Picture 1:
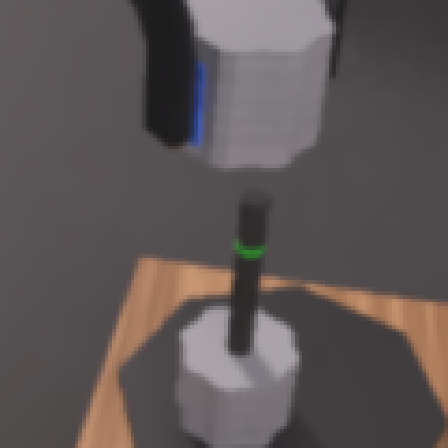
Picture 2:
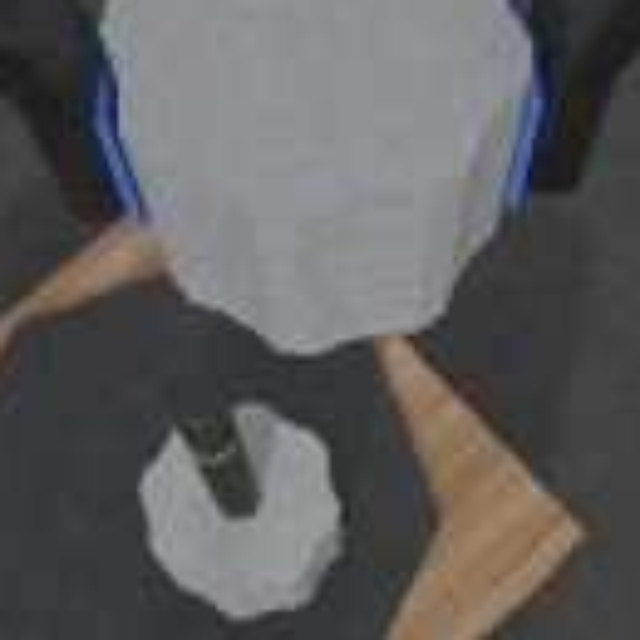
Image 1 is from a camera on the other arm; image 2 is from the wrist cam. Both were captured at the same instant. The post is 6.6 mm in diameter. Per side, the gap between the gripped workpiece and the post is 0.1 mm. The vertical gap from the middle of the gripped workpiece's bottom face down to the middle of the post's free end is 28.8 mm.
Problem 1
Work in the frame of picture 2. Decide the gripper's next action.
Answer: Shift the gripped workpiece 16 mm left and 5 mm towards the camera. Then push it straight on.
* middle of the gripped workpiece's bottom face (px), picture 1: [239, 125]
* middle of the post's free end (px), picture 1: [255, 196]
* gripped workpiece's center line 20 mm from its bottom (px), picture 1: [248, 31]
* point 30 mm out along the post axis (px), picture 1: [269, 78]
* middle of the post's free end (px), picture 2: [194, 396]
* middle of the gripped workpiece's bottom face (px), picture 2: [324, 196]
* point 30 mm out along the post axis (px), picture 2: [146, 282]
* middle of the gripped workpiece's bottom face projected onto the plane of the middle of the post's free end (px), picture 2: [331, 322]
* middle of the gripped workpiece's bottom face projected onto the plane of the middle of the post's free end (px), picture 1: [227, 242]
